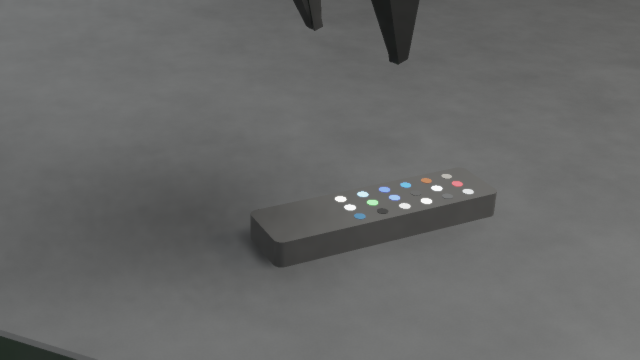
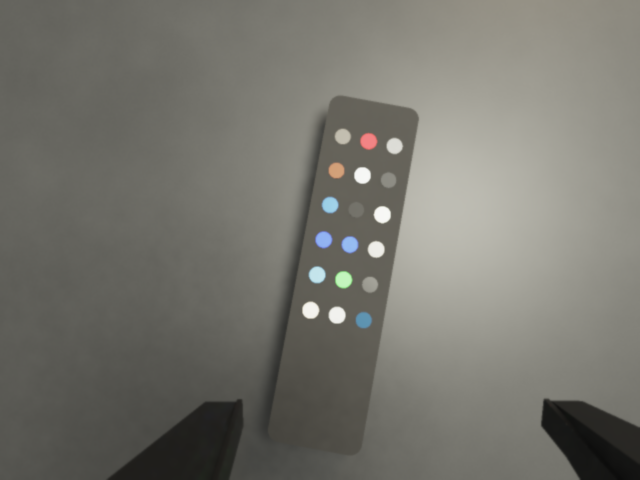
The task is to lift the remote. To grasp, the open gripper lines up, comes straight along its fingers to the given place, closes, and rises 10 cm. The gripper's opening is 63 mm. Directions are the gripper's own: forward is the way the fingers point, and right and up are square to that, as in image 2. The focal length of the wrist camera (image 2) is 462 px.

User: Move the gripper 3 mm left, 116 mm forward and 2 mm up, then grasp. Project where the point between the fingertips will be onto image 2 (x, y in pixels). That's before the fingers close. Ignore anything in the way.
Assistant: (345, 266)

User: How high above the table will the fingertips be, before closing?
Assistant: 13 mm

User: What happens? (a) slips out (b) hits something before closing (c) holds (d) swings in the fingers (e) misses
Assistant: c
